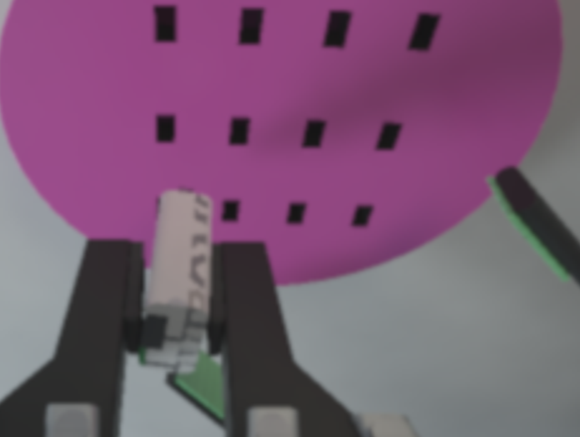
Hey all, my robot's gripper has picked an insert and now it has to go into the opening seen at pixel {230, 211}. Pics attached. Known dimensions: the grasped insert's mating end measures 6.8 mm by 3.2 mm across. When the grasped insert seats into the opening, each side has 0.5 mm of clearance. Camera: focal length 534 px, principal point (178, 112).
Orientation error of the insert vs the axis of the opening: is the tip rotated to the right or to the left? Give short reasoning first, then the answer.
Tip at (184, 198)
30 mm back along its center line: (172, 327)
If it were straight, that would be at (179, 332)
The difference has a component of 6.4 px to the left
At about 6.02 px/mm, that's 6.4 / 6.02 = 1.1 mm
Its back end leans asin(1.1 / 30) = 2° that way, so its tip points to the right
Answer: Right
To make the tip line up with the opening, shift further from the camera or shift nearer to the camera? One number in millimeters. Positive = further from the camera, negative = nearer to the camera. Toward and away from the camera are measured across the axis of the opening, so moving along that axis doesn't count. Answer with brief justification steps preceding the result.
Tip at (184, 198), opening at (230, 211)
Gap along the axis ≈ 8.9 mm
Pushed straight in, it lands at (185, 169)
Its miss has a component of 41.8 px nearer to the camera
Scale that way ≈ 3.03 px/mm
Offset = 41.8 / 3.03 = 13.8 mm
Answer: +13.8
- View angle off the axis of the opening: 48°
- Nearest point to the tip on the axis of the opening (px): (232, 241)
